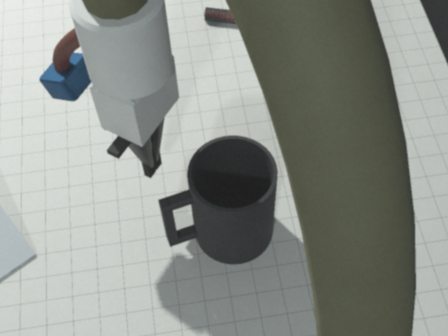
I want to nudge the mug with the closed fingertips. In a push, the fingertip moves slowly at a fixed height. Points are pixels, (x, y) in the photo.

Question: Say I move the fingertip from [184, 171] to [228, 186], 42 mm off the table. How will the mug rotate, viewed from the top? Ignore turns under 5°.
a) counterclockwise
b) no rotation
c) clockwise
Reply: c
